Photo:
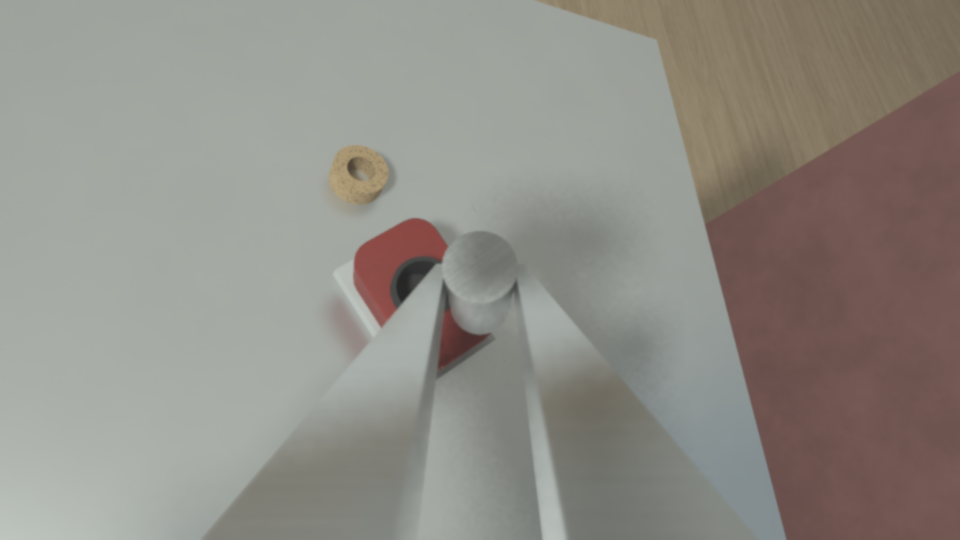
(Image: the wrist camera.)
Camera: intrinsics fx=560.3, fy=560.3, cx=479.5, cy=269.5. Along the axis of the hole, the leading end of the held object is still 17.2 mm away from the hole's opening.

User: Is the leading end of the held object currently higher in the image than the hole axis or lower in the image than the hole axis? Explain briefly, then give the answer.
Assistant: Tip at (480, 305), hole at (423, 287)
Gap along the axis ≈ 17.2 mm
Pushed straight in, it lands at (470, 314)
Its miss has a component of 25.3 px down in the image
Scale that way ≈ 2.54 px/mm
Offset = 25.3 / 2.54 = 10.0 mm
Final answer: Lower
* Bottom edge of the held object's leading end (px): (480, 334)
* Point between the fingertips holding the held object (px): (479, 275)
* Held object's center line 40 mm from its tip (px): (480, 274)
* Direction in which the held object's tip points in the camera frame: [0.00, 0.28, 0.96]
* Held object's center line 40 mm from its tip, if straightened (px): (510, 276)
